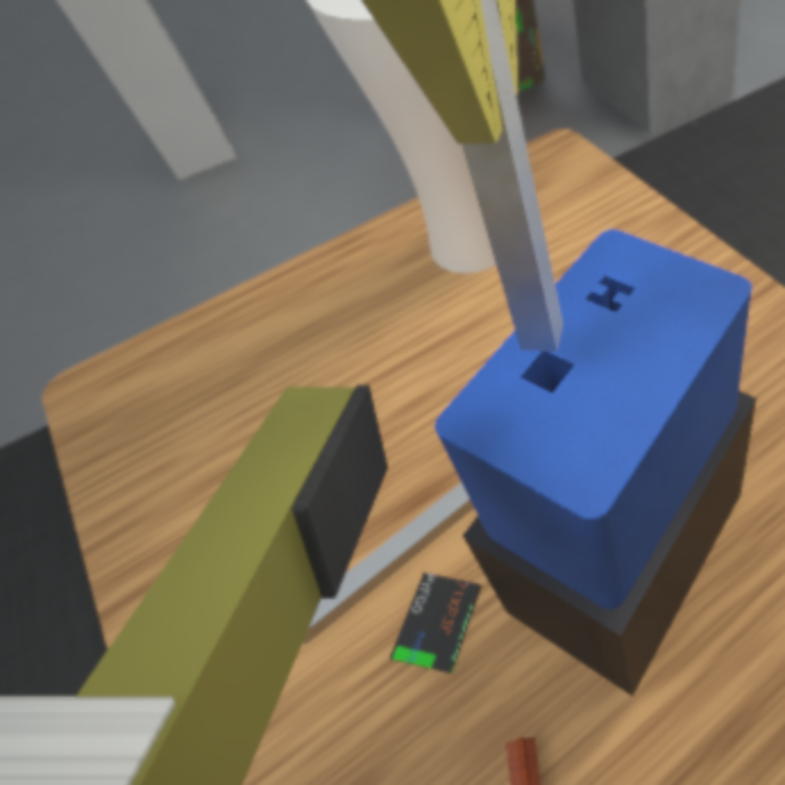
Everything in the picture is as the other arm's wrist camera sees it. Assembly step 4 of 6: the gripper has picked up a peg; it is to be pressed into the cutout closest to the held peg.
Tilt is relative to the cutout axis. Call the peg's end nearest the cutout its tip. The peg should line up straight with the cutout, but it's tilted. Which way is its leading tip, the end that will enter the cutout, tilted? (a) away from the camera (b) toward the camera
b
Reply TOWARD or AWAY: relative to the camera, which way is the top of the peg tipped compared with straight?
AWAY
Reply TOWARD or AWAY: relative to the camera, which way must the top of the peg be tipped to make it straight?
TOWARD
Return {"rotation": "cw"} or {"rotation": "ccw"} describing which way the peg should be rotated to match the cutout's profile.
{"rotation": "cw"}
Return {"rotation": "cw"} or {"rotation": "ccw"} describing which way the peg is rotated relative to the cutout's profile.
{"rotation": "ccw"}
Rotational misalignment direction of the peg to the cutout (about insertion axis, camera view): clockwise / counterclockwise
counterclockwise
